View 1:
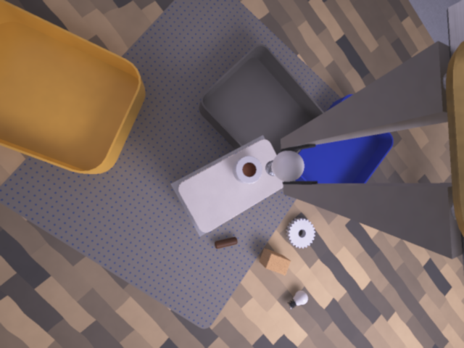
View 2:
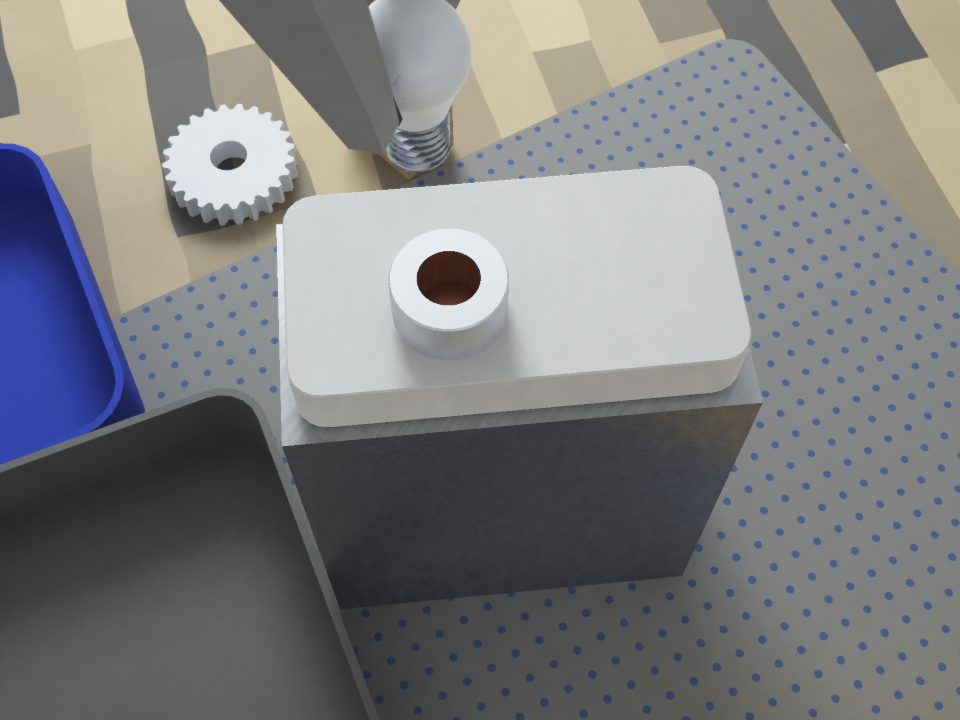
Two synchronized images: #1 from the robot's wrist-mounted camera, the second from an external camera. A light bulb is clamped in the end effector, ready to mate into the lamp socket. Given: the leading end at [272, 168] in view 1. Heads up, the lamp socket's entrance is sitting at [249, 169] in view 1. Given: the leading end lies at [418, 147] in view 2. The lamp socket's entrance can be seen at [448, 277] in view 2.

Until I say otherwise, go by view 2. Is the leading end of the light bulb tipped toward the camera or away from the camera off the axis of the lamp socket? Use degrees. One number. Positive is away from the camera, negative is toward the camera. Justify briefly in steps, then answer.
Leading end at [418, 147]
30 mm back along its center line: [409, 30]
If it were straight, that would be at [409, 30]
The difference has a component of 0.0 px away from the camera
At about 4.72 px/mm, that's 0.0 / 4.72 = 0.0 mm
Its rear end leans asin(0.0 / 30) = 0° that way
=> 0
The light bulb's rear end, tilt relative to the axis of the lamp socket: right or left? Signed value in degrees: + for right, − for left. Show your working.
Leading end at [418, 147]
30 mm back along its center line: [409, 30]
If it were straight, that would be at [409, 30]
The difference has a component of 0.0 px right
At about 6.27 px/mm, that's 0.0 / 6.27 = 0.0 mm
Its rear end leans asin(0.0 / 30) = 0° that way
=> 0
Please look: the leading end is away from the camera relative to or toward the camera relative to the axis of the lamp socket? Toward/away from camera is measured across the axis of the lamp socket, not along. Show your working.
View 2: leading end at [418, 147], lamp socket at [448, 277]
View 1: leading end at [272, 168], lamp socket at [249, 169]
Let g be the gap along the axis, d the offset away from view 2's camera, and s the offset to the right in view 2
s ≈ -4.4 mm
In view 2 it looks 23.8 mm out along the axis: 0.53 g + 0.85 d + 0.01 s = 23.8
In view 1 it looks 1.4 mm across the axis (down is positive): 0.95 d + 0.31 s = 1.4
Solving: g = 40.3 mm, d = 2.9 mm
=> away
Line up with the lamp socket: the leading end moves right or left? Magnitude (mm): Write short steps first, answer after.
Leading end at [418, 147], lamp socket at [448, 277]
Gap along the axis ≈ 40.4 mm
Pushed straight in, it lands at [427, 267]
Its miss has a component of 21.0 px left
Scale that way ≈ 4.76 px/mm
Offset = 21.0 / 4.76 = 4.4 mm
=> right, 4.4 mm
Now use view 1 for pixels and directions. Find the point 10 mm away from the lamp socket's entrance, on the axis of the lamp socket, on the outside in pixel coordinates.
[252, 169]
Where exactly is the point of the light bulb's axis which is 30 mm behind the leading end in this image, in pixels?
[291, 165]
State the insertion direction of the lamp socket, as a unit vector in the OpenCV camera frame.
[-0.23, 0.03, 0.97]
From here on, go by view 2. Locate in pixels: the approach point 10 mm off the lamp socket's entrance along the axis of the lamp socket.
[447, 251]
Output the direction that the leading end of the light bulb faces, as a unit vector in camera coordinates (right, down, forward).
[0.00, 0.47, 0.88]
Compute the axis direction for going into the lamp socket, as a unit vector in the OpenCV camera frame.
[0.00, 0.47, 0.88]
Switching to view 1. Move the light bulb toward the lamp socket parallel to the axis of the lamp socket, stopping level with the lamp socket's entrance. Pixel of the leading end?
[254, 170]
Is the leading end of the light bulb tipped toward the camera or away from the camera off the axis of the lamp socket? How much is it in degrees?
0 deg
